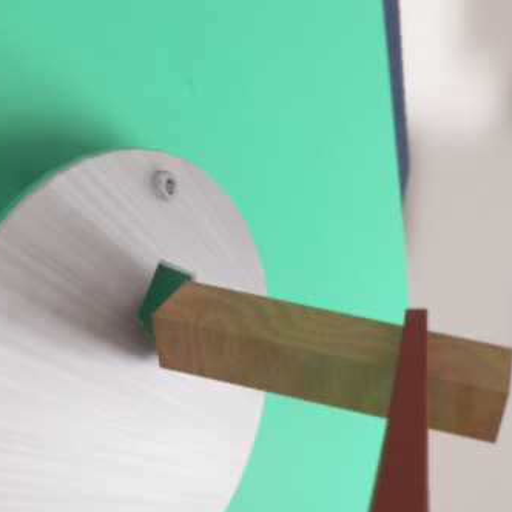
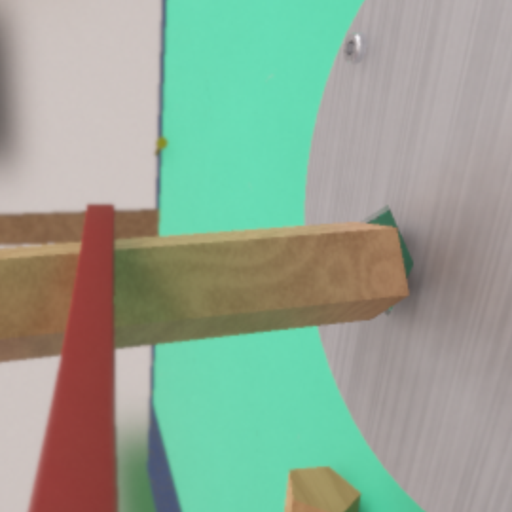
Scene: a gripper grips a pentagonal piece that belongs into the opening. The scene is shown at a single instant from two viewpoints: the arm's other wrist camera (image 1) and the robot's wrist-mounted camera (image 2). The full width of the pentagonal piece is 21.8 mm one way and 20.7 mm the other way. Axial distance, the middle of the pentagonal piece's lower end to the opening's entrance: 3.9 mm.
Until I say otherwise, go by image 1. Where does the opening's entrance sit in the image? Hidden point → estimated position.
(173, 306)
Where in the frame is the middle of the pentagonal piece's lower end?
(182, 326)
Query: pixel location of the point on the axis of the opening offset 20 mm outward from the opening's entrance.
(251, 315)
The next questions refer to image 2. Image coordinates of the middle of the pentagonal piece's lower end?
(373, 267)
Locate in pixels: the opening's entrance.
(377, 259)
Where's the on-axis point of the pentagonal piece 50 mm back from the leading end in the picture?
(146, 289)
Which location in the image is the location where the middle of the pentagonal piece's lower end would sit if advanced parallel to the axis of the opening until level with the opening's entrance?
(390, 267)
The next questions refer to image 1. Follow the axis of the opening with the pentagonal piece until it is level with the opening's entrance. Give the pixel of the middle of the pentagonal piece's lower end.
(167, 324)
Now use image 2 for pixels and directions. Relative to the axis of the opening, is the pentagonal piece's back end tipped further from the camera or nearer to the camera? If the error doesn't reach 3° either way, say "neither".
Nearer
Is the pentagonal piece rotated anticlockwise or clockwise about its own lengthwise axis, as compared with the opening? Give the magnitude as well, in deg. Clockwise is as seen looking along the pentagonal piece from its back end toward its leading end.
Clockwise, 24°
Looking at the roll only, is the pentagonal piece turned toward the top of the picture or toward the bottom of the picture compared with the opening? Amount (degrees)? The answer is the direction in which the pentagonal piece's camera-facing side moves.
Down, 24°
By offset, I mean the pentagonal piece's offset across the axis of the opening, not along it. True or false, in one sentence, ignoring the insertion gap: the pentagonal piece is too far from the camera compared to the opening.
False, it is not too far from the camera.
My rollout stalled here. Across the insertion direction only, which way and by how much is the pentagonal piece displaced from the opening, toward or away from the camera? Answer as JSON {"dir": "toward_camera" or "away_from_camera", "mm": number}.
{"dir": "toward_camera", "mm": 5}
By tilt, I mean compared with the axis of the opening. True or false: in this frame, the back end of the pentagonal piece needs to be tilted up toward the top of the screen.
True
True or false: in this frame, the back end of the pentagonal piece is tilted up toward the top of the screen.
False
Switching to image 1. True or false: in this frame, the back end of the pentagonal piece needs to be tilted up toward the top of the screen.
True
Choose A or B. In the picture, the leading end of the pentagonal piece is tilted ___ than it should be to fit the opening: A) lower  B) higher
B
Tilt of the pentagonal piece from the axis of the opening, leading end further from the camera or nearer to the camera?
Further
